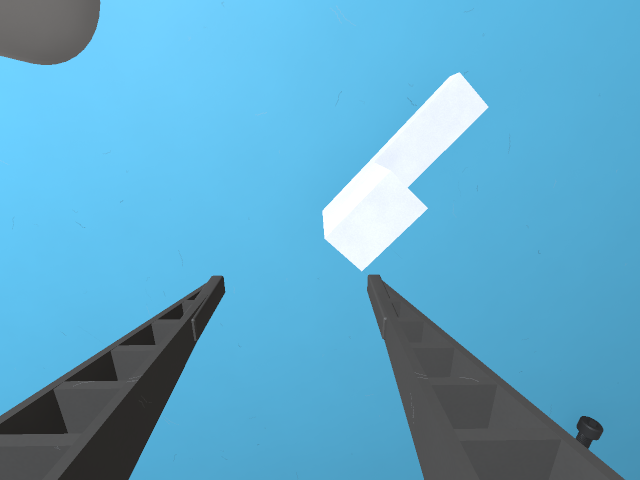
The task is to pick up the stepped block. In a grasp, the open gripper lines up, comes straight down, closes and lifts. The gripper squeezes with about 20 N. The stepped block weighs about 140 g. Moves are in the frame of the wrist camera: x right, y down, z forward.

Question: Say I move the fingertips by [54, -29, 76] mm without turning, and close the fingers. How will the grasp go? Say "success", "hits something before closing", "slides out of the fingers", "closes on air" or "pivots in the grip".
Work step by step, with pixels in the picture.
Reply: Open fingertips: [333, 228] and [427, 228]
Their height above the table: 31 mm
Way in: a finger hits the stepped block at [335, 248].
Answer: hits something before closing

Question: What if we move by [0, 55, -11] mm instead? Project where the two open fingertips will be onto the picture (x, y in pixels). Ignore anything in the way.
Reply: [217, 414] and [370, 412]

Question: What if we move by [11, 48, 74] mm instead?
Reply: [271, 337] and [367, 336]

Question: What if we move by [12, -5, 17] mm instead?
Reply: [257, 269] and [385, 268]

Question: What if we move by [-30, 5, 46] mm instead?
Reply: [198, 281] and [307, 281]

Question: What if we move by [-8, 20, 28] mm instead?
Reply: [226, 312] and [346, 311]

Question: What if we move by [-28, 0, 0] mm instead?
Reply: [166, 284] and [308, 283]

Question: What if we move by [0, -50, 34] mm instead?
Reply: [242, 188] and [358, 188]

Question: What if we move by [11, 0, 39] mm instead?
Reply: [262, 275] and [375, 274]
